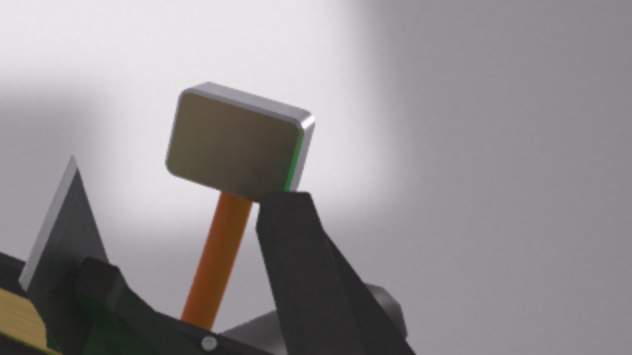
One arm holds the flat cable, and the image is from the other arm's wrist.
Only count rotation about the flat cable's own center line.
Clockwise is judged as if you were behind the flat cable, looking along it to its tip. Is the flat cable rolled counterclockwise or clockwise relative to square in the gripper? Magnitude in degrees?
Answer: 5.9° clockwise
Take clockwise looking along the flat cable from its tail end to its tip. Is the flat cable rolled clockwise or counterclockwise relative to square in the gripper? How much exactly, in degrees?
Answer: 5.9° clockwise
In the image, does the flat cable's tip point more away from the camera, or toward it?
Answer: Toward
